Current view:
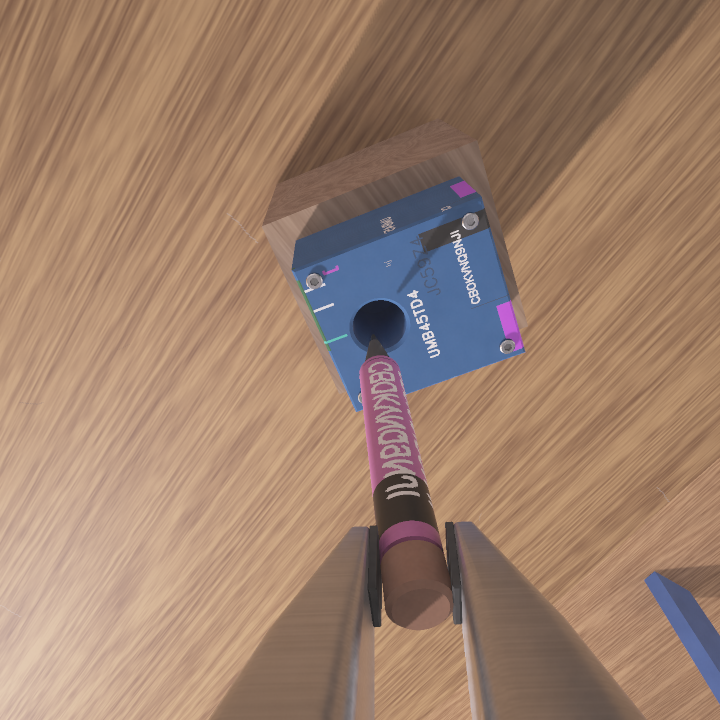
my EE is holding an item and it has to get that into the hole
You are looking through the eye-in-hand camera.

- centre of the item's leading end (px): (373,335)
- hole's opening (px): (379,326)
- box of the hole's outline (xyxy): [352, 301, 406, 351]
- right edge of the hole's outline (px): (406,321)
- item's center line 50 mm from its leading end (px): (387,420)
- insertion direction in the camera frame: [-0.05, -0.45, 0.89]
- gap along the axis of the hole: 7.0 mm
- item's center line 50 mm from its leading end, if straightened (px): (388,420)
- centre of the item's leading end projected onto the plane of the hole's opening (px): (371,327)

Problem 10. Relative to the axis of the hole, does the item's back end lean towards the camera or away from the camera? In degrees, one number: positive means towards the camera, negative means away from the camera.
0

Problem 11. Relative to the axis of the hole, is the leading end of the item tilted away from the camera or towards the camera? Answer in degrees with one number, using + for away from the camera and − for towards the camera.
0
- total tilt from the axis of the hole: 0°
